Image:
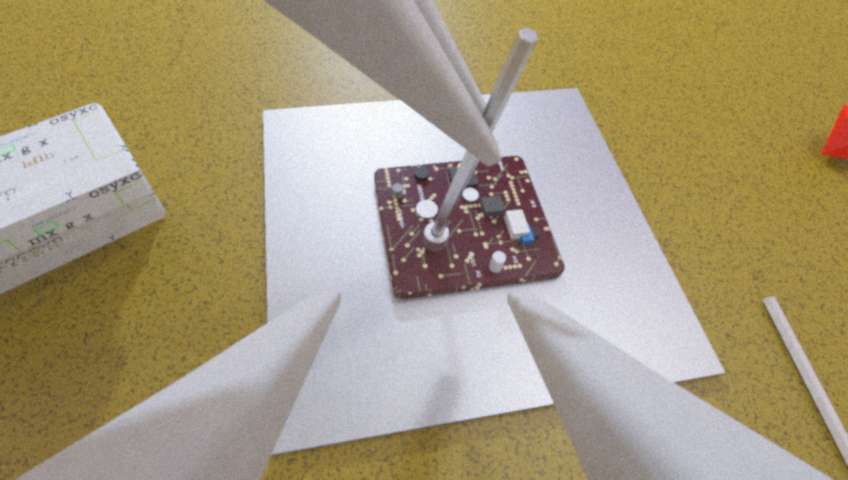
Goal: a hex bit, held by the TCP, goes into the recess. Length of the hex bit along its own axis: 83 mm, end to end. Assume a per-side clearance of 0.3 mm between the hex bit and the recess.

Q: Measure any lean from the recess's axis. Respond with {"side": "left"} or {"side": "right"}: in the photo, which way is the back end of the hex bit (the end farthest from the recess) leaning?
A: {"side": "right"}
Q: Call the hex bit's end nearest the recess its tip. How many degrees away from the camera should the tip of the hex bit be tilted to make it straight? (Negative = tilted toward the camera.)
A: -3.6°
